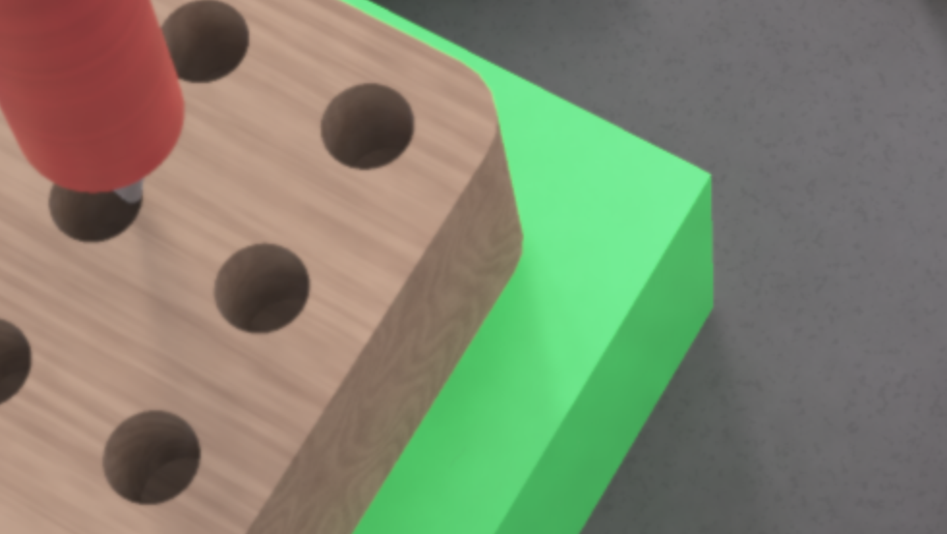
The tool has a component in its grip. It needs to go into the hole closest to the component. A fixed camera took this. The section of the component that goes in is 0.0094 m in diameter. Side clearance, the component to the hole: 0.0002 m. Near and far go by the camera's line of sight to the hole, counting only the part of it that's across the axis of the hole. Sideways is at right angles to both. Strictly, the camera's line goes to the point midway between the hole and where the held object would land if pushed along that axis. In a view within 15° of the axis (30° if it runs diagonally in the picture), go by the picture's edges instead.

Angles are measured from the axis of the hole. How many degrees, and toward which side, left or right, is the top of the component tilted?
4 degrees, right
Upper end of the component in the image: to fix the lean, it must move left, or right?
left
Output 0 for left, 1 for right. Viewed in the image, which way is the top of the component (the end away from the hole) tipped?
1
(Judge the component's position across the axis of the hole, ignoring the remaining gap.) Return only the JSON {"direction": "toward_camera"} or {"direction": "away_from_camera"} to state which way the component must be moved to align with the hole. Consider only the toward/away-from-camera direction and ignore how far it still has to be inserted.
{"direction": "away_from_camera"}
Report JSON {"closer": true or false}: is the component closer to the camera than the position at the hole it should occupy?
{"closer": true}
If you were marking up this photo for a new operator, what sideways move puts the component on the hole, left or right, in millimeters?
Left, 3 mm
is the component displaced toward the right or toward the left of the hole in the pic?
toward the right
